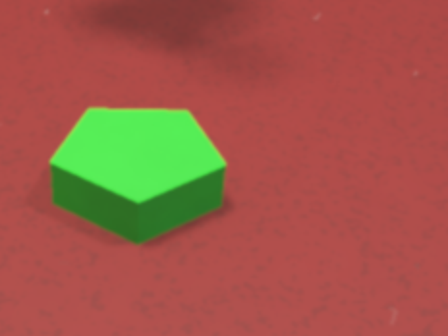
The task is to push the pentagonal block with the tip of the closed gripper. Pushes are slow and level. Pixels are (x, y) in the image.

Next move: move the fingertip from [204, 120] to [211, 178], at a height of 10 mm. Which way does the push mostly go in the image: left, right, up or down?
down

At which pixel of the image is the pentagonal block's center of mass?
[137, 168]

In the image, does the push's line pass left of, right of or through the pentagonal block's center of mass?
Right of it

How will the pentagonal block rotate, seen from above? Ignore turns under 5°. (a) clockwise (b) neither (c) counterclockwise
a
